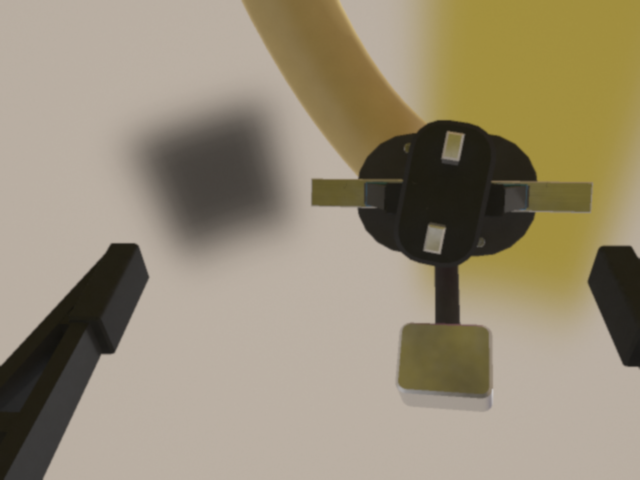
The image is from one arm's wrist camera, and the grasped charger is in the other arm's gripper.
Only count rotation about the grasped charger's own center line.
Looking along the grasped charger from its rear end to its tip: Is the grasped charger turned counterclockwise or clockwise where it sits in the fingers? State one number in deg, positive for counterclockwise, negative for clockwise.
9
